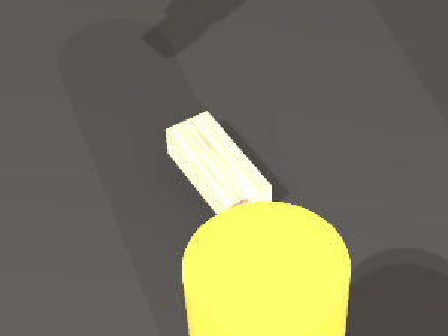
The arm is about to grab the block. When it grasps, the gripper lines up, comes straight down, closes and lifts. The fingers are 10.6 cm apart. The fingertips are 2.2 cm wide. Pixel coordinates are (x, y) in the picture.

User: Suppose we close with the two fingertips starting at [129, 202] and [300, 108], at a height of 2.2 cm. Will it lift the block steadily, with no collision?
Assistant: No.
